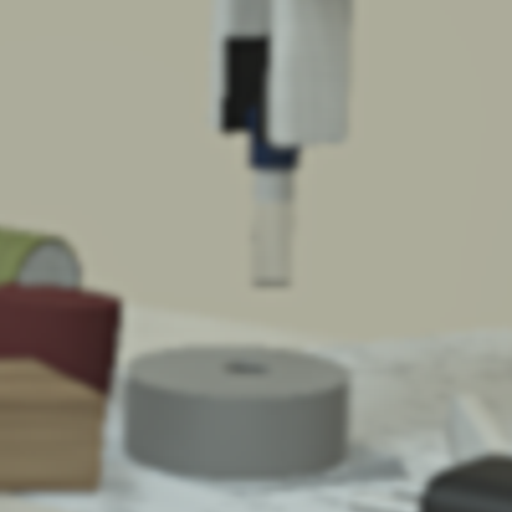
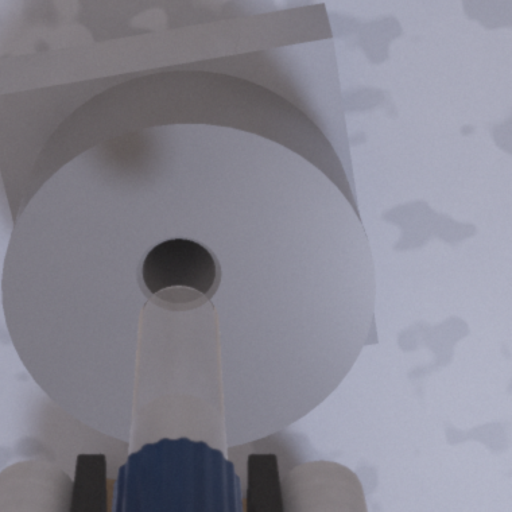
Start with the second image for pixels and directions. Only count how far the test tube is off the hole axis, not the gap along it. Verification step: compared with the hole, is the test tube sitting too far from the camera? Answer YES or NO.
NO
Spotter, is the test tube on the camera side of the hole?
Yes
